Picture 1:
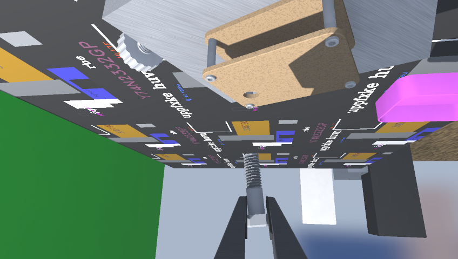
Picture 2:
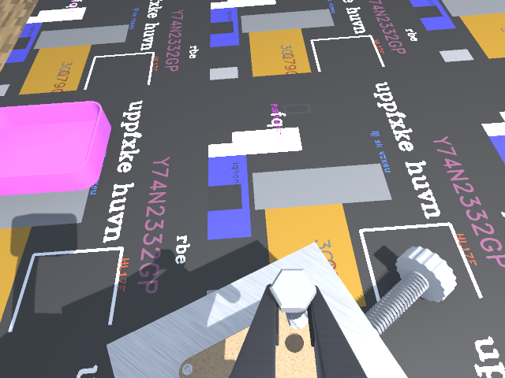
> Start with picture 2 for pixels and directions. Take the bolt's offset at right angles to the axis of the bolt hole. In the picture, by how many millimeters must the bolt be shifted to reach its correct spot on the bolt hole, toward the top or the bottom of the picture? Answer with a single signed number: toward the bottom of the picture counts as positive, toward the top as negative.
+1 mm
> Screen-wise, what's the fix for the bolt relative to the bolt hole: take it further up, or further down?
Take it further down on the screen.
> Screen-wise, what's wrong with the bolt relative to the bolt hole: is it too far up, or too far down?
It's too far up on the screen.
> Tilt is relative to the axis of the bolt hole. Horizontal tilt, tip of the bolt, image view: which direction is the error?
Right
